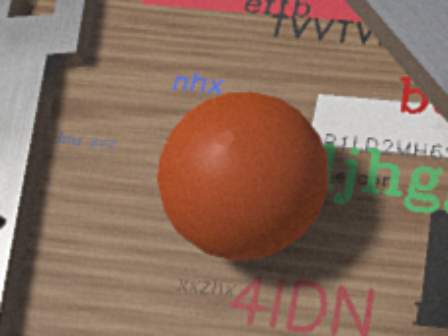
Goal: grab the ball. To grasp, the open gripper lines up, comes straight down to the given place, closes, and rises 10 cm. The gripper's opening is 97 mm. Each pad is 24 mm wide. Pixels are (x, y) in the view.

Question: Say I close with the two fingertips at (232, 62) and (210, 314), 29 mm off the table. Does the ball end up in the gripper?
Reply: Yes.
